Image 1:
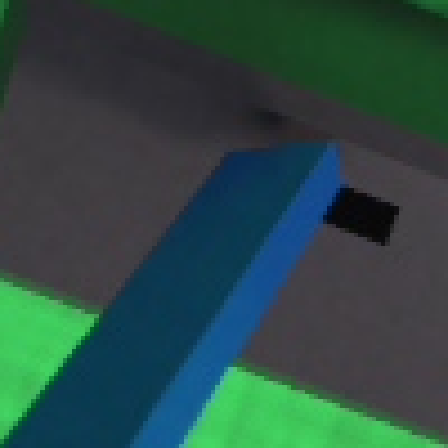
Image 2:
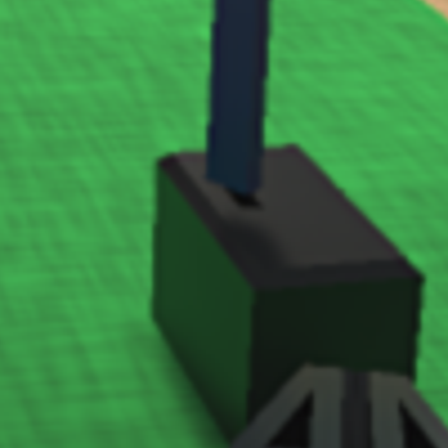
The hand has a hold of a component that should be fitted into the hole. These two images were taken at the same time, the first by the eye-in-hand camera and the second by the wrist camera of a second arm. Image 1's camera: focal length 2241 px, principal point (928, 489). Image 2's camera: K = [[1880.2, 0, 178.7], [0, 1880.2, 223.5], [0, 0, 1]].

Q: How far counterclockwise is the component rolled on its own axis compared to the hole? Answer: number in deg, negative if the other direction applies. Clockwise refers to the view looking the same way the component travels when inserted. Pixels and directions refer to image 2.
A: 31

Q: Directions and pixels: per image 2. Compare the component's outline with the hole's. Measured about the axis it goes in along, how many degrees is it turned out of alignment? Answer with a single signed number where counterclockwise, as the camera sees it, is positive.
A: +31 degrees

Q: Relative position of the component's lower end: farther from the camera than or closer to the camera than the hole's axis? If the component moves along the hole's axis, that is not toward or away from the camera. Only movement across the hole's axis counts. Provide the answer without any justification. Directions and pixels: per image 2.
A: Closer

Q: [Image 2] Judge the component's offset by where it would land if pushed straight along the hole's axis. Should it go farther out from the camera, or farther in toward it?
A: Farther out from the camera, 5 mm.
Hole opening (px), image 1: (341, 207)
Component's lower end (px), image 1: (286, 165)
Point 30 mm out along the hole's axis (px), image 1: (244, 375)
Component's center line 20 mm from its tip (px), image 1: (213, 269)
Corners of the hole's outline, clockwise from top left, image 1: (296, 166), (400, 207), (386, 246), (283, 207)
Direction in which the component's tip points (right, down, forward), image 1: [-0.02, -0.47, 0.88]
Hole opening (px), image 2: (243, 198)
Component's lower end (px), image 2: (232, 185)
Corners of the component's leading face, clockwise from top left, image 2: (204, 180), (220, 174), (261, 190), (245, 195)
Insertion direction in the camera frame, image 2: [-0.03, 0.93, 0.38]
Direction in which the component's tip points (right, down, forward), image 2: [-0.04, 0.92, 0.38]
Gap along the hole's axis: 4 mm
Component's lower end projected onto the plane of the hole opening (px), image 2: (231, 210)
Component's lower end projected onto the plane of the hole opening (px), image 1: (298, 147)

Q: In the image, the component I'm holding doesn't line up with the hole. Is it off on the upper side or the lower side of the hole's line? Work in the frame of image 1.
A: upper

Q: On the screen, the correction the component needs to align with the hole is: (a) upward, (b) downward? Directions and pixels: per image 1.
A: (b) downward
